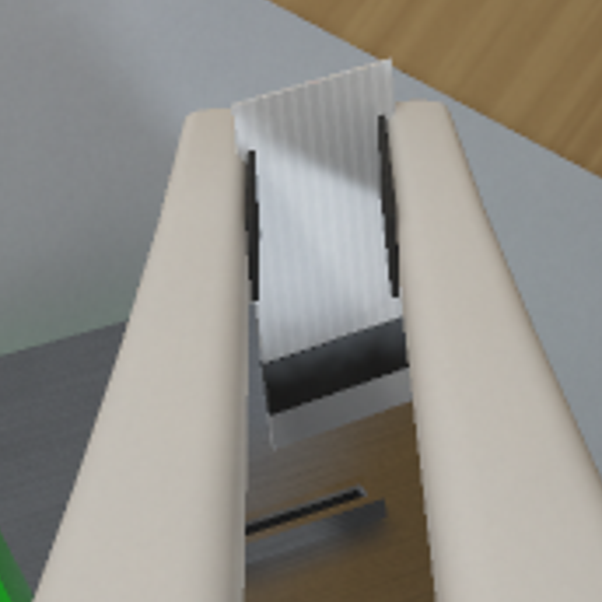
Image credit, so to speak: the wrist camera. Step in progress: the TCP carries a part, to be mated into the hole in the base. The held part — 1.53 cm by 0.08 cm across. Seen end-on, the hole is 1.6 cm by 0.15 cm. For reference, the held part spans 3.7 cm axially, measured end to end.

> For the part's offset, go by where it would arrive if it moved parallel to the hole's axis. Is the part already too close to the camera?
Yes

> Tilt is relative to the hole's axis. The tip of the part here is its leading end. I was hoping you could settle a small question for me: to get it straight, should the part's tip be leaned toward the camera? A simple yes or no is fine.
Yes

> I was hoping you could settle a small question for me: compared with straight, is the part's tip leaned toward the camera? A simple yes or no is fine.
No

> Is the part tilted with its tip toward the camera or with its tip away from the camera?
It's tilted 7° with its tip away from the camera.

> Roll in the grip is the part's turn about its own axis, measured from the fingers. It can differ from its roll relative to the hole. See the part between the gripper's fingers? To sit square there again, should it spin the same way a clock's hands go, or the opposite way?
It should spin the same way as a clock's hands, by 24°.

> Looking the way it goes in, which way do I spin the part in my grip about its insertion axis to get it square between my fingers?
Clockwise

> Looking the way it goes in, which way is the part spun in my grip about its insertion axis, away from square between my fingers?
Counterclockwise

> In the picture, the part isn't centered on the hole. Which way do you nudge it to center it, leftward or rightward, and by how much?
Leftward, 6.1 mm

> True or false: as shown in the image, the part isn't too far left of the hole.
True
